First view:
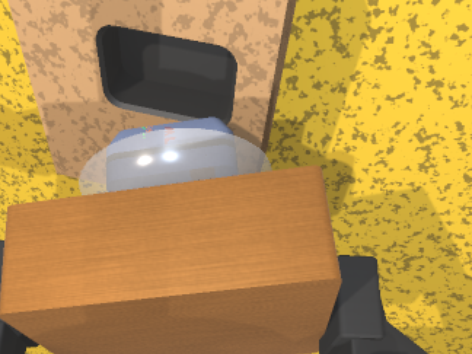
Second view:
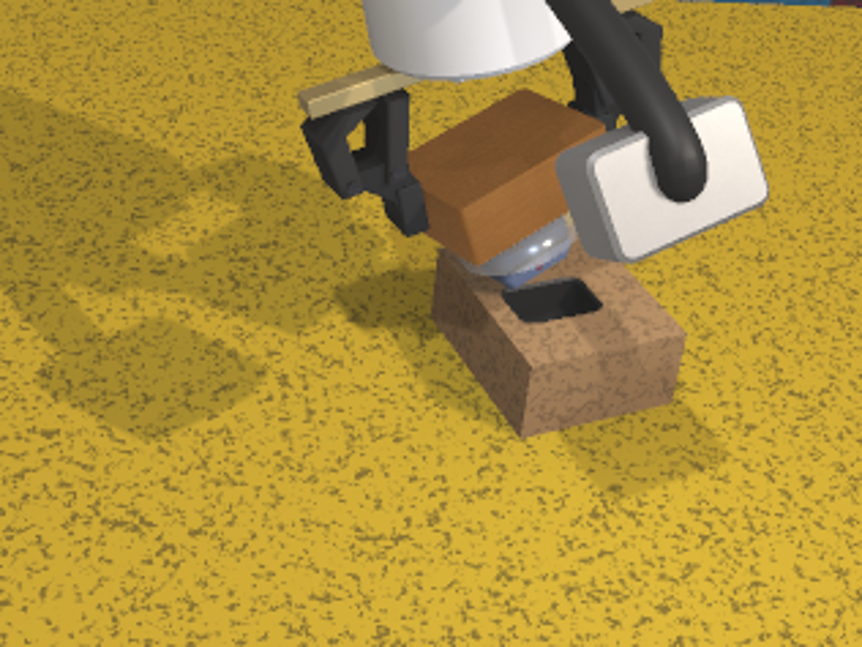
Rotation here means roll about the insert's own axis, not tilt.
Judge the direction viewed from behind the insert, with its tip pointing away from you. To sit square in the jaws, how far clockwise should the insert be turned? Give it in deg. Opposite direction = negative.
8.0

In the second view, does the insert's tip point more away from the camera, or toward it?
away

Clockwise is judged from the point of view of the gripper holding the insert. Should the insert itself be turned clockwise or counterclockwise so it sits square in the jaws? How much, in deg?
clockwise, 8.0 degrees
